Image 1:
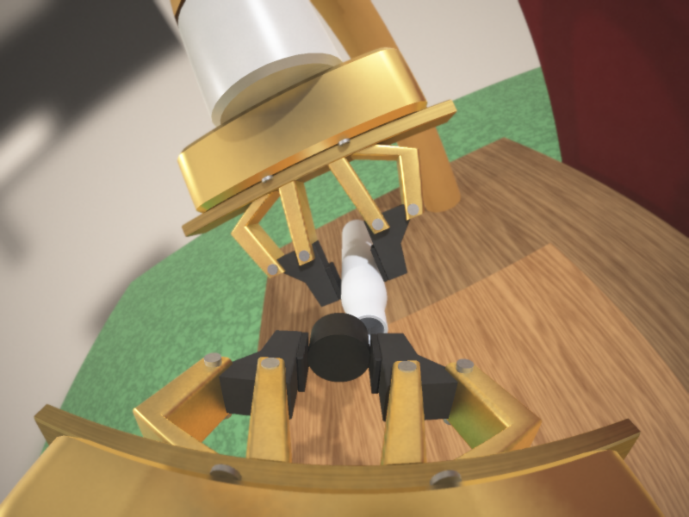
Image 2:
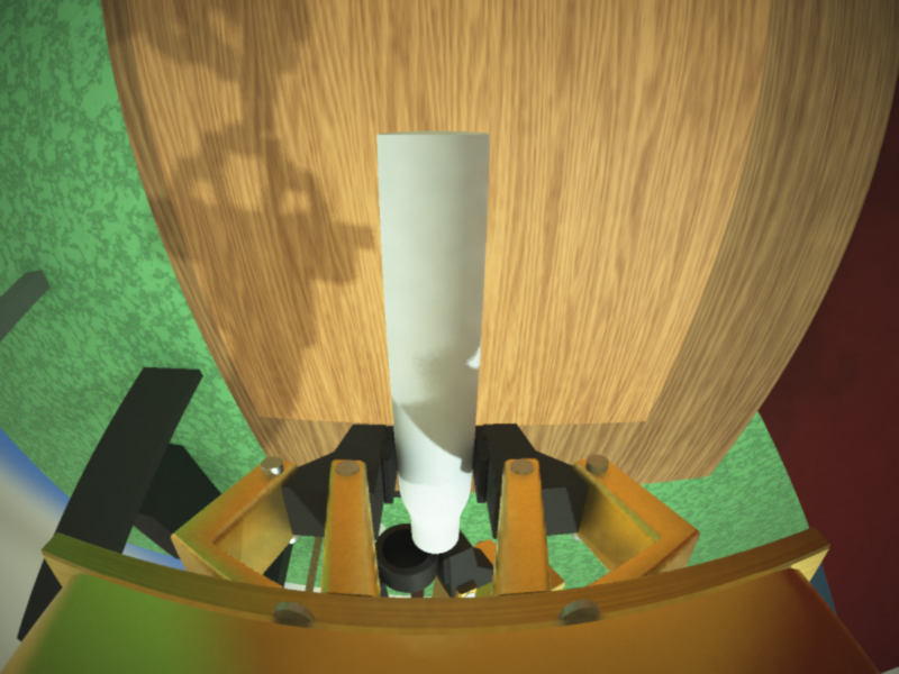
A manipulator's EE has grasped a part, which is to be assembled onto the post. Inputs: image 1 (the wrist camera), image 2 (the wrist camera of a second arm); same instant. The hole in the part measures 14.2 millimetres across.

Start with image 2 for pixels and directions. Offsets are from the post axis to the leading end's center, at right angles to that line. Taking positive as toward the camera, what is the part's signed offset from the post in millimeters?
+3 mm
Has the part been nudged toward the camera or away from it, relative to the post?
Toward it
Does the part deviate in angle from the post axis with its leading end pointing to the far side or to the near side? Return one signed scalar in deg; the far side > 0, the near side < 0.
0
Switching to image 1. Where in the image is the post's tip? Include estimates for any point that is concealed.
(367, 331)
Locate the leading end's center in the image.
(339, 336)
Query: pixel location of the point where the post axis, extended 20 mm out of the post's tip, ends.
(371, 371)
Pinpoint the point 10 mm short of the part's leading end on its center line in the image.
(339, 355)
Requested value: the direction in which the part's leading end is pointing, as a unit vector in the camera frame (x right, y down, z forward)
[0.02, -0.39, 0.92]
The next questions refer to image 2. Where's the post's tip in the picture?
(435, 534)
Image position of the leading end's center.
(405, 548)
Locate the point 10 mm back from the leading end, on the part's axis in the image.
(407, 564)
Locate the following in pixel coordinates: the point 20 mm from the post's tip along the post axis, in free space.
(435, 566)
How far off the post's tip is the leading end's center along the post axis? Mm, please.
2 mm
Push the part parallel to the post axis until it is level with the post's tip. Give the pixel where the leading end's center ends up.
(405, 544)
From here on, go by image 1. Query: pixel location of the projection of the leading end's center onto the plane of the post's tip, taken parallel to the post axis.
(339, 332)
